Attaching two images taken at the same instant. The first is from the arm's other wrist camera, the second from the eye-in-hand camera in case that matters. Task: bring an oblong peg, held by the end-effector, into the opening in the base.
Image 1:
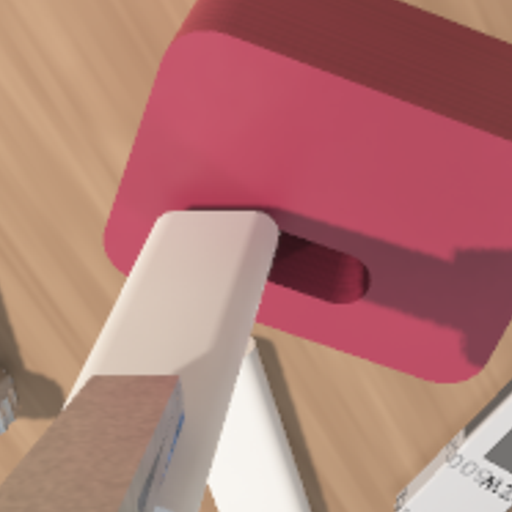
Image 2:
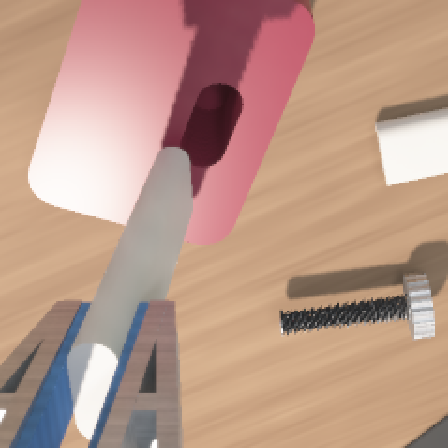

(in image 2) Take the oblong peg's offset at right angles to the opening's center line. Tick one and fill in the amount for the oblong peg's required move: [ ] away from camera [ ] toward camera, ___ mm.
Toward camera, 14.2 mm

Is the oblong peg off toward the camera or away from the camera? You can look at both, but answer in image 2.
away from the camera

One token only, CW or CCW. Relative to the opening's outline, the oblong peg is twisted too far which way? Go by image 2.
CCW

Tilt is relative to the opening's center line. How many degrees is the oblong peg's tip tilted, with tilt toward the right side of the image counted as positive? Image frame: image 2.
6°

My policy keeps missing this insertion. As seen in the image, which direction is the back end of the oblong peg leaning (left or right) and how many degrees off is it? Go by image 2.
Left, 6 degrees

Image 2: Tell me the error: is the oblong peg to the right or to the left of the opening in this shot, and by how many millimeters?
To the left, 6.6 millimeters
